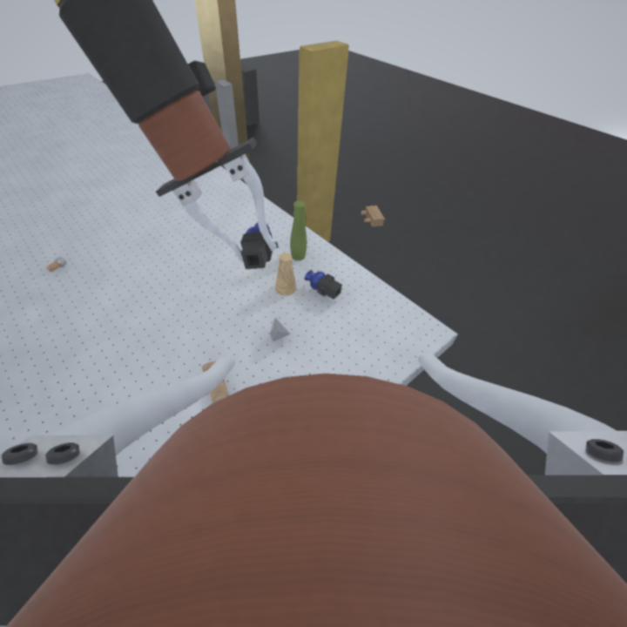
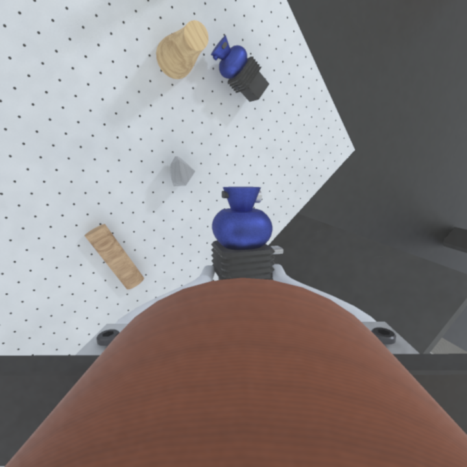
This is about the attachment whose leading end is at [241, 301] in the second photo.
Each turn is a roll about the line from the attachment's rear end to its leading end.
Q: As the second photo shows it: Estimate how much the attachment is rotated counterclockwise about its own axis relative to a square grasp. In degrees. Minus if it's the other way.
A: 18
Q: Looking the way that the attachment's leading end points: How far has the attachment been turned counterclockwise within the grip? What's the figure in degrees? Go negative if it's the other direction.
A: 18
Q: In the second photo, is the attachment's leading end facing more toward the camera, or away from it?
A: away
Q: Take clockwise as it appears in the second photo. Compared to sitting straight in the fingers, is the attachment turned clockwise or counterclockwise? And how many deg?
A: 18° counterclockwise
